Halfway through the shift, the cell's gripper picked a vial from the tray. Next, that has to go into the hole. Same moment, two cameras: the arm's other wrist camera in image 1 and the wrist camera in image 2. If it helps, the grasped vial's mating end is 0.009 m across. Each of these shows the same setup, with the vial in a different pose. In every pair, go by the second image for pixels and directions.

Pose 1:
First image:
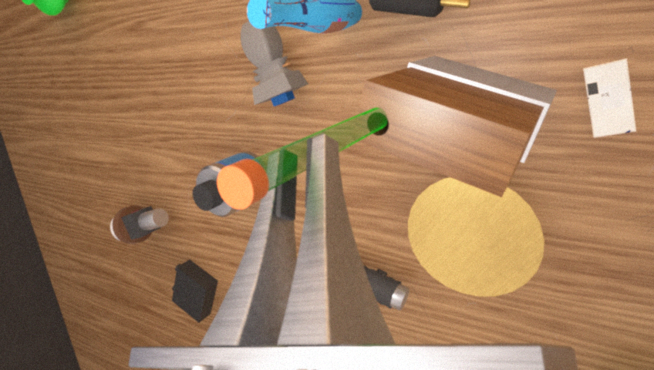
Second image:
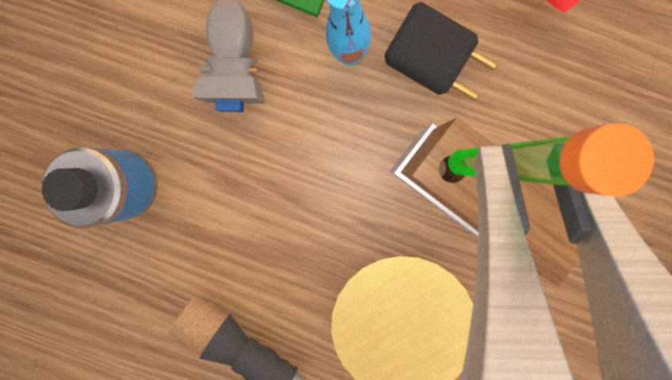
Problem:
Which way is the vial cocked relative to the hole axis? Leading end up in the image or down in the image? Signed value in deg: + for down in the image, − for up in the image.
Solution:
0
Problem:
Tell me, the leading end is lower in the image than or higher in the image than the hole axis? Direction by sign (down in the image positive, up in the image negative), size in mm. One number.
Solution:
-2
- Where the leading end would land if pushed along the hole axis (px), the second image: [459, 162]

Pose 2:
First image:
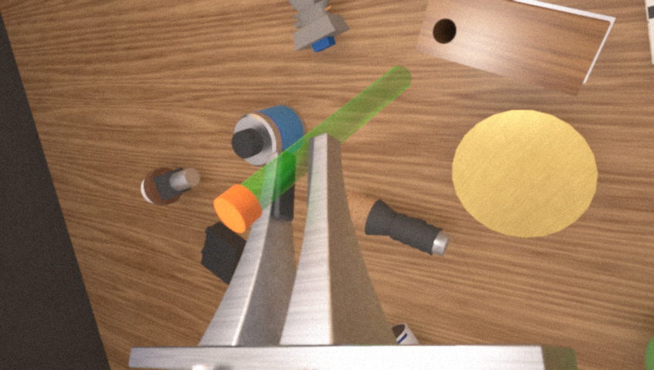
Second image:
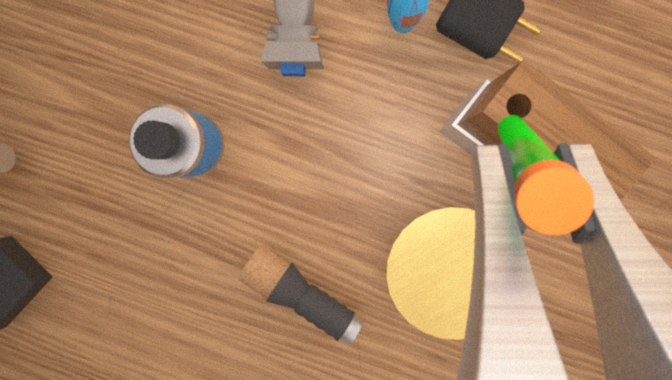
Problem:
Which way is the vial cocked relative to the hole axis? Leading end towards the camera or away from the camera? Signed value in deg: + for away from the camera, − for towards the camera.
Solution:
16
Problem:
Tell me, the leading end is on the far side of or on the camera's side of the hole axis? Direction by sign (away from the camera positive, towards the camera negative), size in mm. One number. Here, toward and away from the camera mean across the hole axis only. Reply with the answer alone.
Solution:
-15
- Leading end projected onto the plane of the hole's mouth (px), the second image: [488, 134]

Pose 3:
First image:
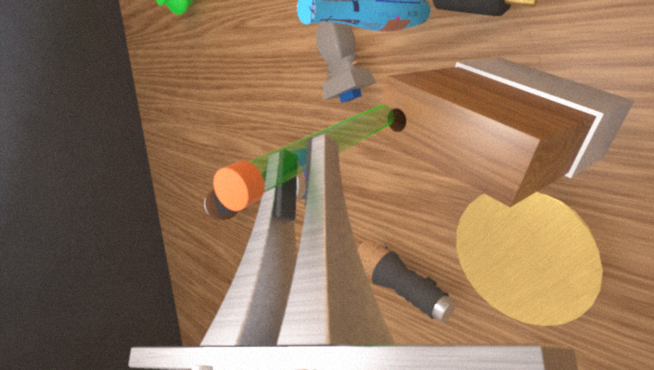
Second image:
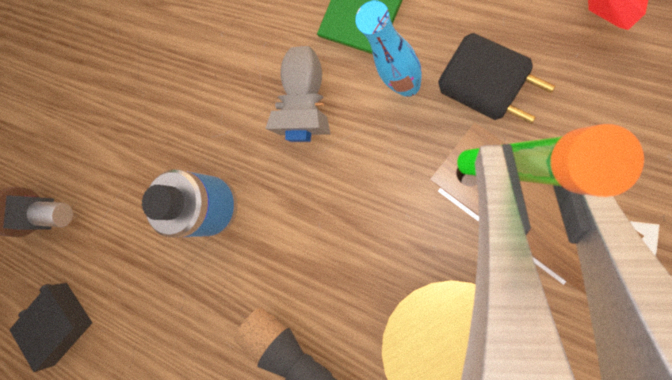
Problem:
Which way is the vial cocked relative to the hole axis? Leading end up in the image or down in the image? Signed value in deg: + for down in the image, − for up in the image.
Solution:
-8
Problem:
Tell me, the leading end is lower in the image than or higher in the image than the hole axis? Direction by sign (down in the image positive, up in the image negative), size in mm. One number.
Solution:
-3
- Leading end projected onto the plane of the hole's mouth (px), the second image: [470, 164]

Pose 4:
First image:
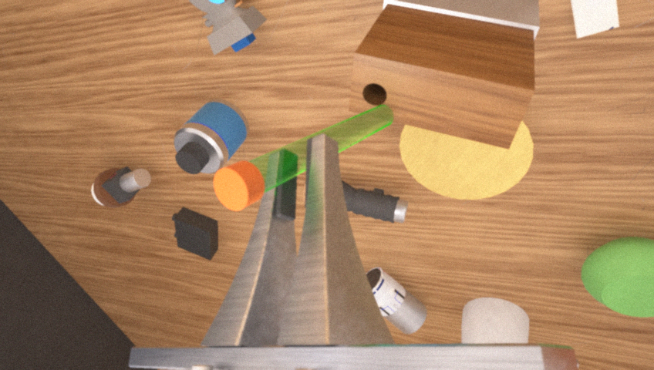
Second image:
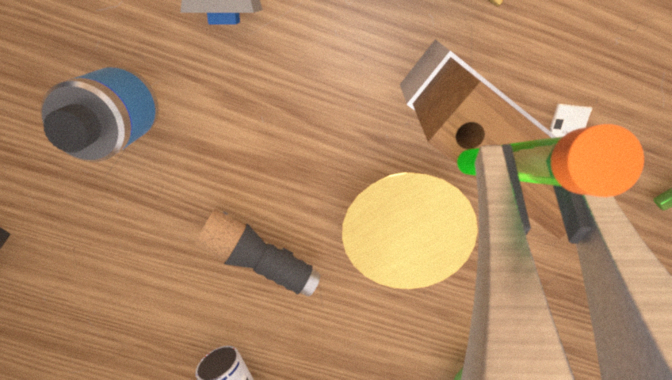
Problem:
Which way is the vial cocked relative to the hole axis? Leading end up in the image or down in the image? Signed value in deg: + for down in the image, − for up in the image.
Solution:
22
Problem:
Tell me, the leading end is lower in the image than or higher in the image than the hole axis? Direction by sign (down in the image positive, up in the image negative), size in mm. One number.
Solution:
9
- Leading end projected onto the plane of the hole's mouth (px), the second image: [468, 159]
